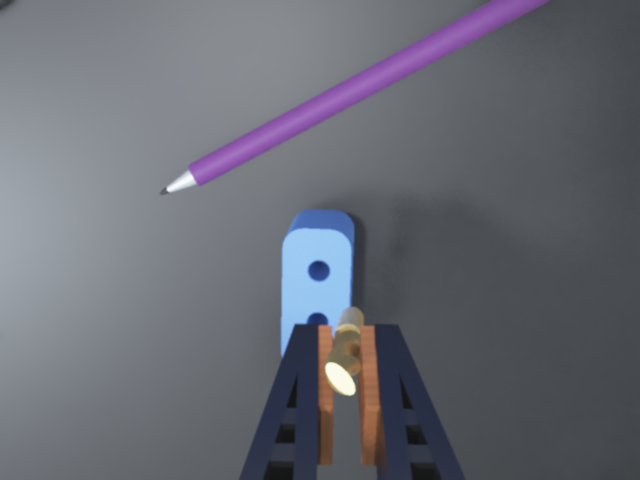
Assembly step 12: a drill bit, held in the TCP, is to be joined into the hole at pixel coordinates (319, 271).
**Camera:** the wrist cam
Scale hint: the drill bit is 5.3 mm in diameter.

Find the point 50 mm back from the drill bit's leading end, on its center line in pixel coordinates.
(344, 355)
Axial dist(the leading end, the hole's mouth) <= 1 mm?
no
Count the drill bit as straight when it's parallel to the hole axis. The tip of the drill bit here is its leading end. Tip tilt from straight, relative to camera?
14° away from the camera.
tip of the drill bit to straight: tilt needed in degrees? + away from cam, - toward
-14°
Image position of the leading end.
(351, 318)
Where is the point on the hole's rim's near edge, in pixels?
(320, 260)
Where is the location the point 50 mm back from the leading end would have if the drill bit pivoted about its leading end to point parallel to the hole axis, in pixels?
(340, 430)
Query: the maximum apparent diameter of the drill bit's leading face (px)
19 px
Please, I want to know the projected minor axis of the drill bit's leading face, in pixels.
19 px
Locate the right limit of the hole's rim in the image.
(329, 273)
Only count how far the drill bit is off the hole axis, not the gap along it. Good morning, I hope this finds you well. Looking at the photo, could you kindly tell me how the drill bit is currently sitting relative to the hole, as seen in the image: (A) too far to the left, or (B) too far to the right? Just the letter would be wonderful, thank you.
B
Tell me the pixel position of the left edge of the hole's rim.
(308, 269)
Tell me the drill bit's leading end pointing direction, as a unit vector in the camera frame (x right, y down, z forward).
[0.06, -0.02, 1.00]
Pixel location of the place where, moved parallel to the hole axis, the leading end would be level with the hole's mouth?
(357, 259)
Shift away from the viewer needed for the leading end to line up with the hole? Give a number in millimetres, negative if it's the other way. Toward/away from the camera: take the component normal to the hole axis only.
5
